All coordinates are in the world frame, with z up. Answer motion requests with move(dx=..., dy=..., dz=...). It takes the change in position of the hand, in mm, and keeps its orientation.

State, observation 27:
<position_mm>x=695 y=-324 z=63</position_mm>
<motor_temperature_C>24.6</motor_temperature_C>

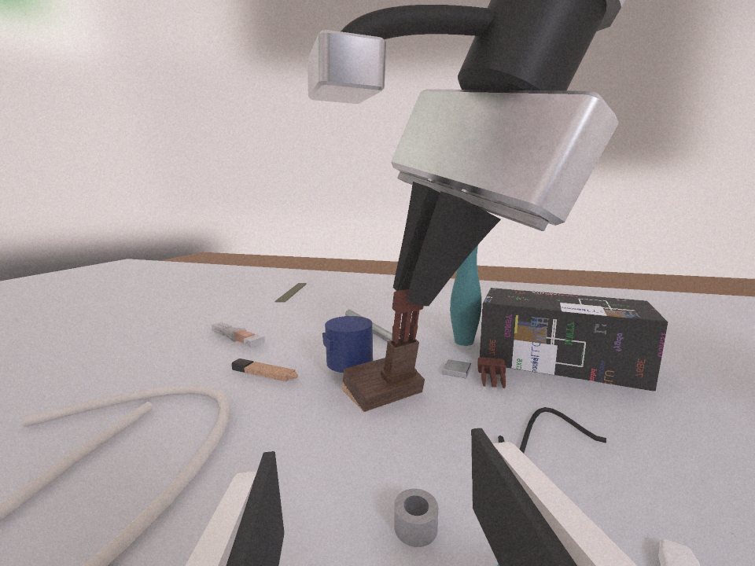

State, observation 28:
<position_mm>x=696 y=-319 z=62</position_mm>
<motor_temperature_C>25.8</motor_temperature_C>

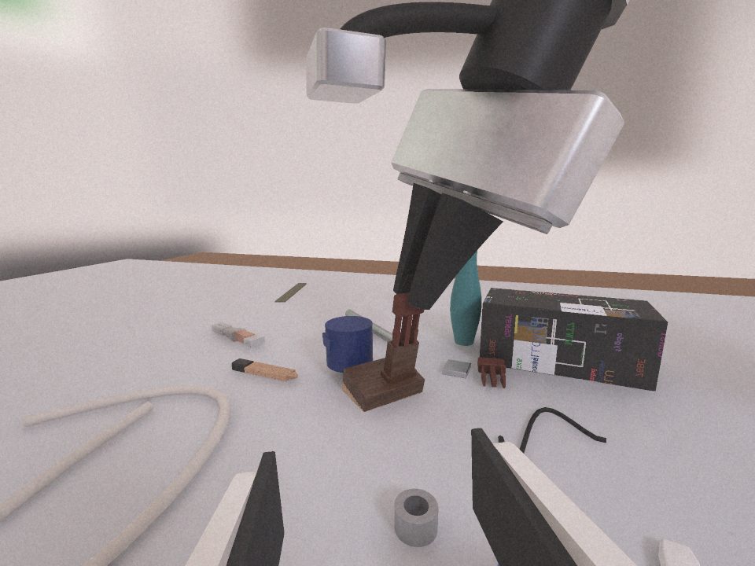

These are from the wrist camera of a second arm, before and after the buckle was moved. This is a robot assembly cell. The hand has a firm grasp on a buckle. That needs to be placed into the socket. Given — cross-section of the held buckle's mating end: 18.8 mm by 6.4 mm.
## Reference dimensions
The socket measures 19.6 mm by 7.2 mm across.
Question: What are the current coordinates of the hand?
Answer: x=696 y=-319 z=62
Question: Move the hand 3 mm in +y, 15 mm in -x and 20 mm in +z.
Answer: move(dx=-15, dy=3, dz=20)
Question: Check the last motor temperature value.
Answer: 25.8 C
